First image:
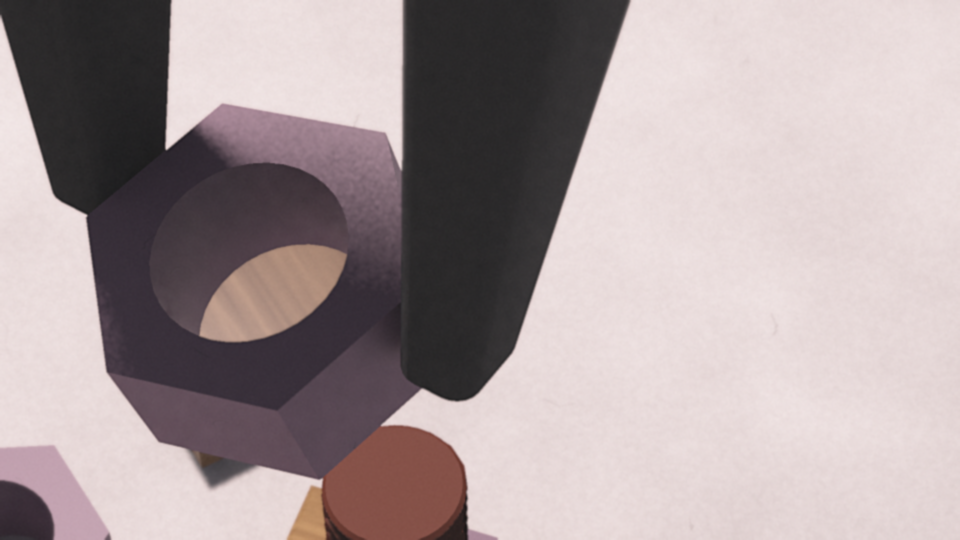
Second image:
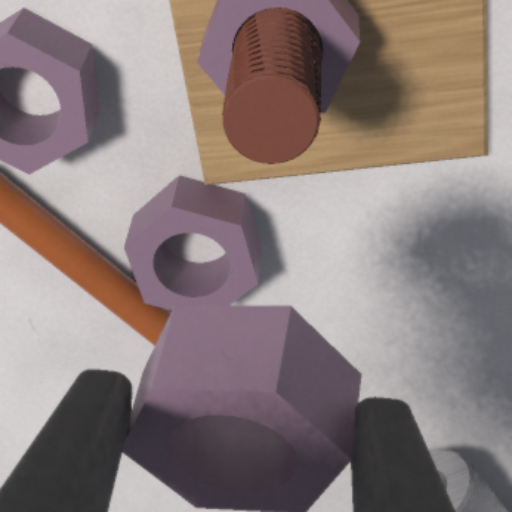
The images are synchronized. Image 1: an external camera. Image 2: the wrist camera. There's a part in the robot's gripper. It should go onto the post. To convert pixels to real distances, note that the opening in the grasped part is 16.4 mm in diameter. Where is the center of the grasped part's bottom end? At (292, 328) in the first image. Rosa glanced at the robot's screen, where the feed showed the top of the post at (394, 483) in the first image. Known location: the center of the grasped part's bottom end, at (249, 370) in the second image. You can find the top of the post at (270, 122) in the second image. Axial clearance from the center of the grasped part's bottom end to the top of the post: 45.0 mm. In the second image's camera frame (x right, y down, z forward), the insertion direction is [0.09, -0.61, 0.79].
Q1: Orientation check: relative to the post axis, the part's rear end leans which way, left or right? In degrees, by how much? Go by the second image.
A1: left, 5°
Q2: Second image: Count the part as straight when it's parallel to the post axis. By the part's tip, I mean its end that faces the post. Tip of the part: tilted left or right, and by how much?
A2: Right by 5°
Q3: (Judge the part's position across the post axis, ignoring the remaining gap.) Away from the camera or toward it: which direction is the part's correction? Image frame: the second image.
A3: Toward the camera.
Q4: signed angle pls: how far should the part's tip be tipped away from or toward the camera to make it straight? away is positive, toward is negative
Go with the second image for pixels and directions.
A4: +12°
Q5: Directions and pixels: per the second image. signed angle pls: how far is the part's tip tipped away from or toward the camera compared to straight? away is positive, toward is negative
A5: -12°
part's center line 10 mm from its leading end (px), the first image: (260, 271)
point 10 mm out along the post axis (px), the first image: (390, 432)
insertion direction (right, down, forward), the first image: [0.00, 0.60, 0.80]
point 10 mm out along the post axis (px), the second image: (267, 151)
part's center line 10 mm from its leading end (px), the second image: (237, 431)
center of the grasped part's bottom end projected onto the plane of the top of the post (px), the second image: (265, 198)
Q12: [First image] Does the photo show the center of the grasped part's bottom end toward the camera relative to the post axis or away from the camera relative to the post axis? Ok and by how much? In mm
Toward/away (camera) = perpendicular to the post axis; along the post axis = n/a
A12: toward, 11 mm
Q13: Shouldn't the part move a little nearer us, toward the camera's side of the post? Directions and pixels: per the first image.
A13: No
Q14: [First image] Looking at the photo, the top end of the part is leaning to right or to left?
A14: left
